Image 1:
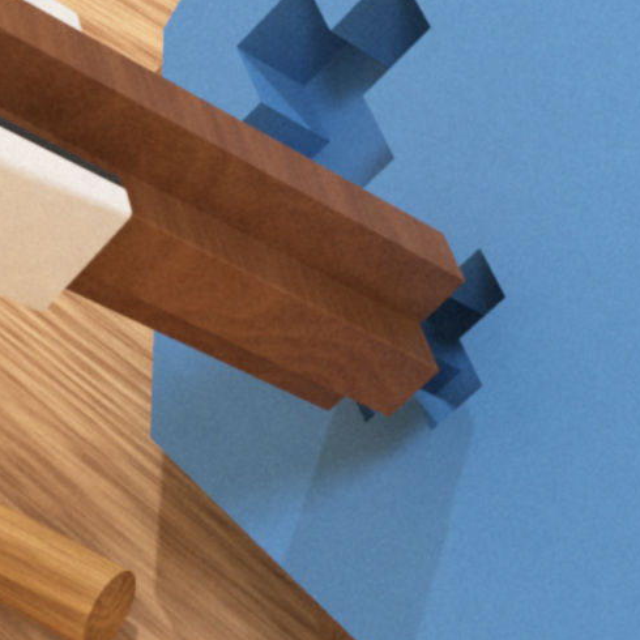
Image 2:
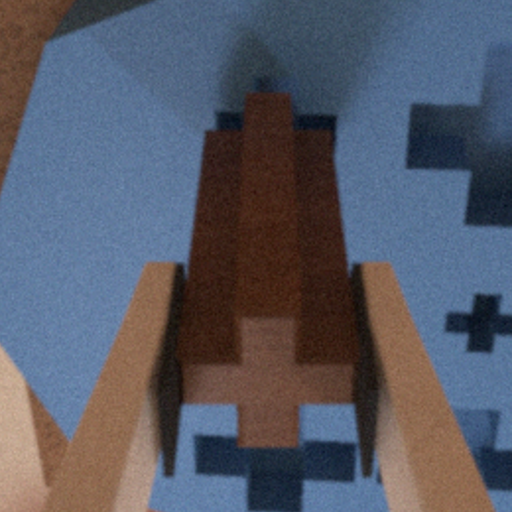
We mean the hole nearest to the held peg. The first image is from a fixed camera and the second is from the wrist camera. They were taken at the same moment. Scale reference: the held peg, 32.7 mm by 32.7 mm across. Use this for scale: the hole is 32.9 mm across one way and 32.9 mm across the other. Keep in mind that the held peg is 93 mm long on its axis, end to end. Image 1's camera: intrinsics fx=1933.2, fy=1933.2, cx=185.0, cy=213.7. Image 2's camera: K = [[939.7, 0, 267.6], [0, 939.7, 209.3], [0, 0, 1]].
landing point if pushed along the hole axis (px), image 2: (270, 132)
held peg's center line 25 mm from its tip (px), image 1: (278, 268)
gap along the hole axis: 8.6 mm
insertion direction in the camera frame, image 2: [0.07, -0.54, 0.84]
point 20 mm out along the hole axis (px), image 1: (340, 295)
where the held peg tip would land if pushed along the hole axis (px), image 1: (425, 343)
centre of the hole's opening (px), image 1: (422, 336)
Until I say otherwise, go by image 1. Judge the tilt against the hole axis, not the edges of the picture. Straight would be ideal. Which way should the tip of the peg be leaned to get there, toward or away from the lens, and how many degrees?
Away from the lens, 4°
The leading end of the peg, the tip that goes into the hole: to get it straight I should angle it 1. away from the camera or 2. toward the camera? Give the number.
1
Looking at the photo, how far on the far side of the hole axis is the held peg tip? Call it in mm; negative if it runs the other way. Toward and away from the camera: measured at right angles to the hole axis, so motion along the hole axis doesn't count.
-1.3
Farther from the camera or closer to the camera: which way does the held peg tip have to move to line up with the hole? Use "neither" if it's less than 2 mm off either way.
neither
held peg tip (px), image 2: (268, 147)
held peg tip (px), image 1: (390, 325)
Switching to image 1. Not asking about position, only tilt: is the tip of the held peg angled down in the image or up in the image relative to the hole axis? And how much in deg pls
0 deg
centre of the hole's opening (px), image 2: (275, 132)
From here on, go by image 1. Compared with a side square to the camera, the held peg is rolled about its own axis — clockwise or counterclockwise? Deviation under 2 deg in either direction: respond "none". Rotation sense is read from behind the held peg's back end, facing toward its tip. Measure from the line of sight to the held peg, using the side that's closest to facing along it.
clockwise
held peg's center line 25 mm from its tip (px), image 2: (268, 195)
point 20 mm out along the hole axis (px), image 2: (271, 169)
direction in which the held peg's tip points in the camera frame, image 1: [0.76, 0.39, 0.53]
